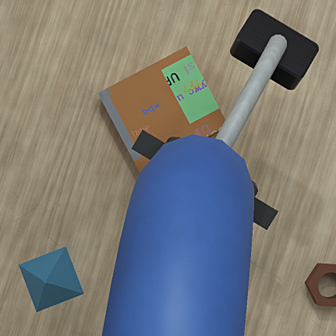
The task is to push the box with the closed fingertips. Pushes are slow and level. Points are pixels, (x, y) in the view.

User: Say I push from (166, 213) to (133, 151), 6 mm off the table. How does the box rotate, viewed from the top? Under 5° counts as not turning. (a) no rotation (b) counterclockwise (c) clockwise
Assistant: c
